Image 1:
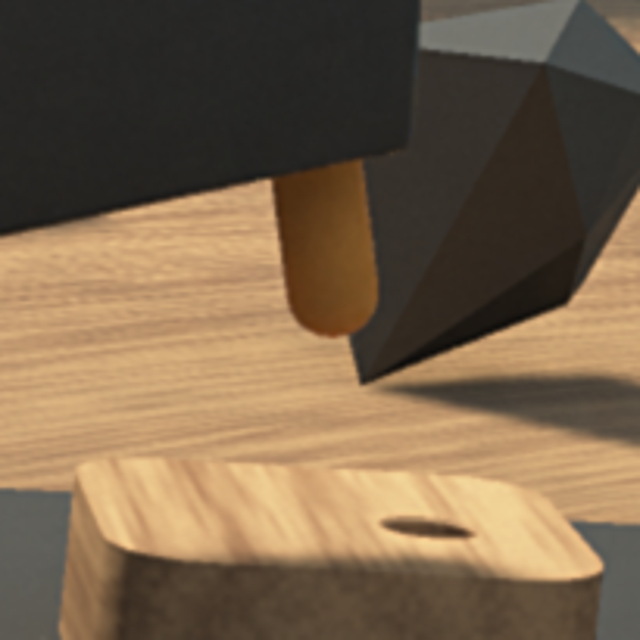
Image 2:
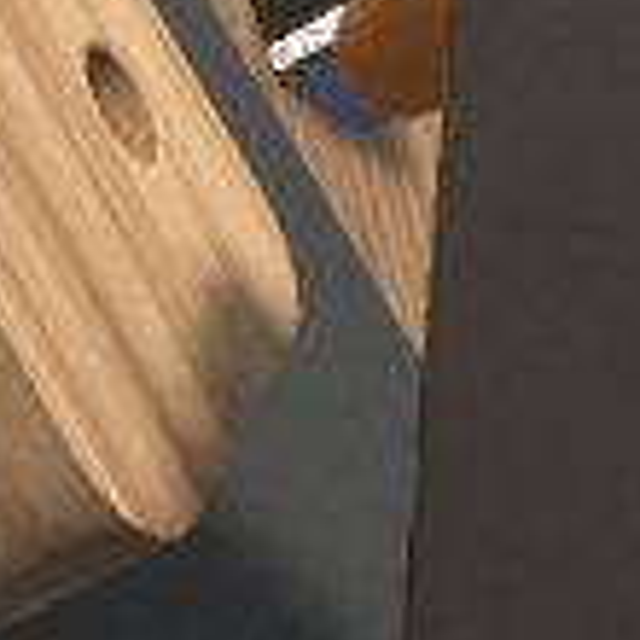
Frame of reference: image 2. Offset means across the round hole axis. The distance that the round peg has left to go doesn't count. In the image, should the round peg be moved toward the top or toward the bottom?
Top
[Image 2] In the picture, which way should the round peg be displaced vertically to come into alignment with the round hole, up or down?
Up
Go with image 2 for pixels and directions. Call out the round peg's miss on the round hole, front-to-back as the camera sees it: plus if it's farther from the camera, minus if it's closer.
-9.3 mm
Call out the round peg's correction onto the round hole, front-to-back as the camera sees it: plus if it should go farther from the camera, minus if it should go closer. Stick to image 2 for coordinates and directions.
+9.3 mm
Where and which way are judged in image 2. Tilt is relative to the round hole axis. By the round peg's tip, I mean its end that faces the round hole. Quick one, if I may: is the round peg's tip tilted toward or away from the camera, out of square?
Away
